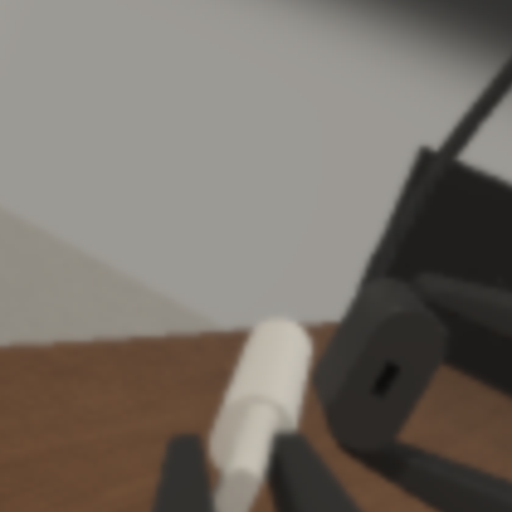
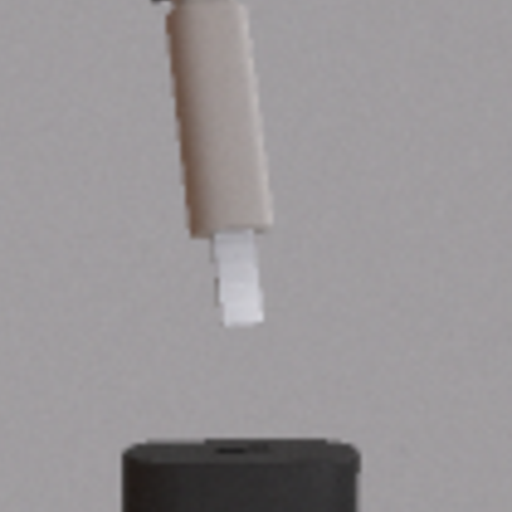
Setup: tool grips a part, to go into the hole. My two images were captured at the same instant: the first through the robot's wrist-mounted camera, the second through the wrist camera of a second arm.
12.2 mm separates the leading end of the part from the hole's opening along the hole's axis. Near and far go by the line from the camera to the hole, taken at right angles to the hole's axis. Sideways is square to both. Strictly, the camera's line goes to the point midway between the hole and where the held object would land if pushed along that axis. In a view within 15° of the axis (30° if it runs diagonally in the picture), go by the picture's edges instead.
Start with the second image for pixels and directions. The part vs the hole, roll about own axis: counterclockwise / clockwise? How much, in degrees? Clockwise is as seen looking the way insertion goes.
Hard to tell from this view: probably between 25.0° clockwise and 13.0° counterclockwise. I'd look again from closer, or from another side.
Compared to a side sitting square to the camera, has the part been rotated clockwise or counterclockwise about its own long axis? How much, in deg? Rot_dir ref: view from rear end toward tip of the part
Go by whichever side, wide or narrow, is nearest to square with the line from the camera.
Hard to tell from this view: probably between 4.0° counterclockwise and 59.0° counterclockwise. A closer look or another angle would help.
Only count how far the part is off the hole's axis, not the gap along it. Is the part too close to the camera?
No.
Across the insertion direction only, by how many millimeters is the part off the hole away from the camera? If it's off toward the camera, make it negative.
+22.9 mm
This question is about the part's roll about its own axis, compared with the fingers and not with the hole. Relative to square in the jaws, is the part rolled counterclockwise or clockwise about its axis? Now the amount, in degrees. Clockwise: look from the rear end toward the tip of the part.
Can't tell exactly from this view: somewhere between 43.0° clockwise and 5.0° clockwise. A closer look or another angle would help.
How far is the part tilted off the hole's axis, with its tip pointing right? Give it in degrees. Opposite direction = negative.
+6.6
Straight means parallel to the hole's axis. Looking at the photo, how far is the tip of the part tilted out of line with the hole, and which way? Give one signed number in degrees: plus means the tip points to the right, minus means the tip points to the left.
6.6°
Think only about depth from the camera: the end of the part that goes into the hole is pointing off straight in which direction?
Toward the camera
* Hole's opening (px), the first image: [385, 380]
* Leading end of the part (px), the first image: [283, 330]
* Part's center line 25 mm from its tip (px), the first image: [267, 386]
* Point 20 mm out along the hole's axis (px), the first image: [409, 423]
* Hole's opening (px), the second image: [242, 449]
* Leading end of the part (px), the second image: [241, 324]
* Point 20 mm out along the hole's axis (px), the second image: [244, 275]
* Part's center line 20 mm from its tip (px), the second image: [225, 177]
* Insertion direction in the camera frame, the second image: [0.00, 1.00, 0.01]
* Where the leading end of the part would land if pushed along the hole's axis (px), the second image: [240, 415]
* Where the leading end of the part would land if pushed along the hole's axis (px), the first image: [275, 308]
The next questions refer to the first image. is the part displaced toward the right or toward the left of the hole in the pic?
toward the left
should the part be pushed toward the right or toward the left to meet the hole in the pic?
toward the right
